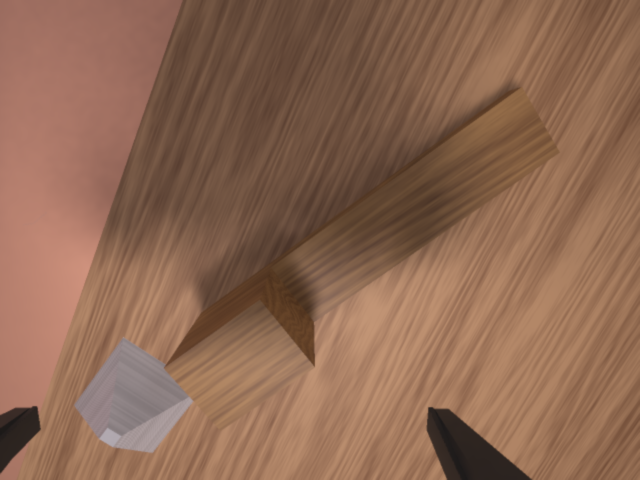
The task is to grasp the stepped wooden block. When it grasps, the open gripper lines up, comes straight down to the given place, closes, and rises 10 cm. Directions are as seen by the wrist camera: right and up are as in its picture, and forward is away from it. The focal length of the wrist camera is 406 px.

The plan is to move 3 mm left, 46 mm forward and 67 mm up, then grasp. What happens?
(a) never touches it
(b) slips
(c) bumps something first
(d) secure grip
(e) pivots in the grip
a
